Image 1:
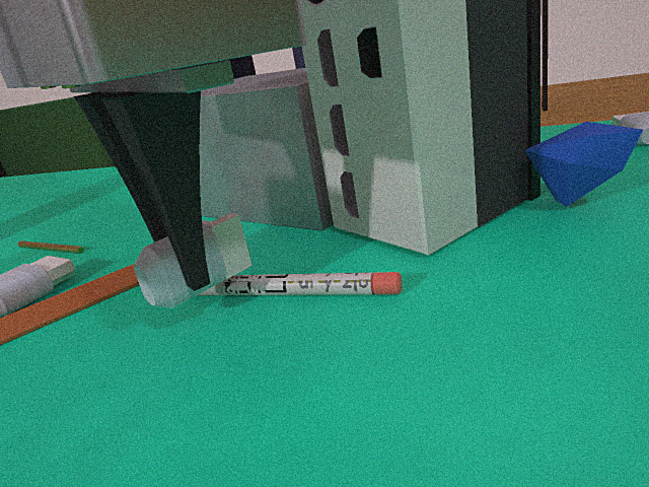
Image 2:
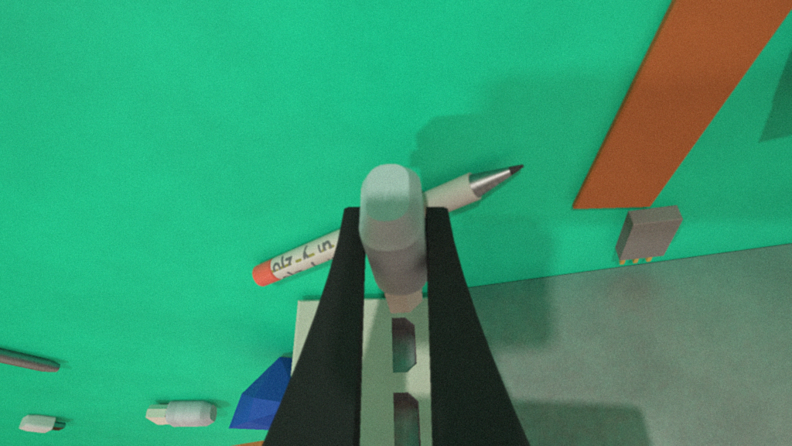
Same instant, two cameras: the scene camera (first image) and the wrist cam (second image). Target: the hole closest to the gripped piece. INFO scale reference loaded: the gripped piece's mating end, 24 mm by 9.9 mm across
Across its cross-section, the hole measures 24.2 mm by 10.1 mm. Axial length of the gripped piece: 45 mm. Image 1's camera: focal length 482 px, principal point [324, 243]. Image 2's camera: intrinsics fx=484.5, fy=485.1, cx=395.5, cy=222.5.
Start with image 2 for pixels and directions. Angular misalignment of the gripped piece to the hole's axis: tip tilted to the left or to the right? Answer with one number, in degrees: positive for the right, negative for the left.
7
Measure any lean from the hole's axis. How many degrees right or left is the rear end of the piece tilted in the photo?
7° left.
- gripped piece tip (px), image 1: [239, 238]
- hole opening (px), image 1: [349, 194]
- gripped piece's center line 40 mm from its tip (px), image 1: [155, 279]
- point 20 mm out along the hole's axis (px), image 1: [318, 207]
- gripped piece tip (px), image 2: [406, 277]
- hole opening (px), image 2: [403, 344]
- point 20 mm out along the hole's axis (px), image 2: [404, 326]
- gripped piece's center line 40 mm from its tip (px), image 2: [390, 203]
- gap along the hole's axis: 63.6 mm
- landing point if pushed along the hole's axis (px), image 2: [404, 347]
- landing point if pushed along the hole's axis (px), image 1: [348, 192]
